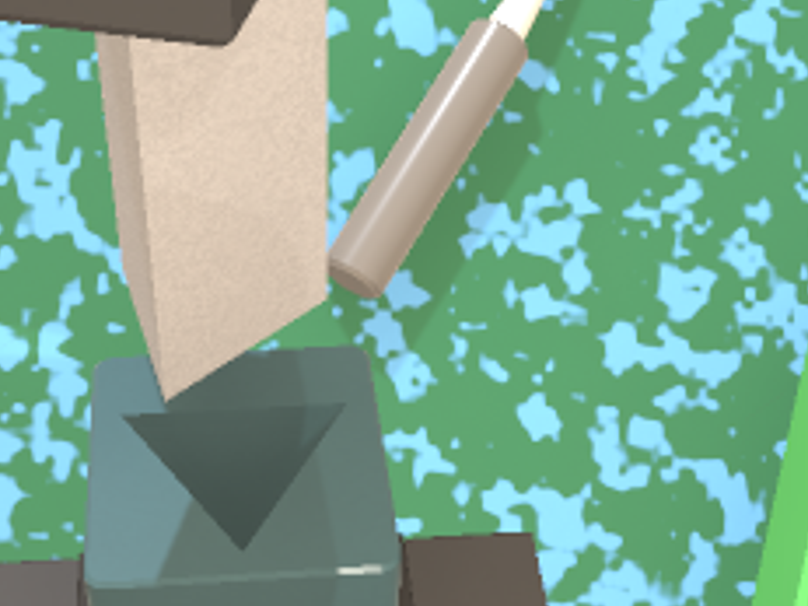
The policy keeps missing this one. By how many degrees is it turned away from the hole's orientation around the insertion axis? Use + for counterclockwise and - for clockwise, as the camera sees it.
-19°

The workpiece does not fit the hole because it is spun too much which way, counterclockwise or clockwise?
clockwise

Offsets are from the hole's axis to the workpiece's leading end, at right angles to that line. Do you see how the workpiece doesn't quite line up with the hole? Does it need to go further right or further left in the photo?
It needs to go further right.

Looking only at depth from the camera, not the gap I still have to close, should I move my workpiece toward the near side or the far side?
Toward the near side.
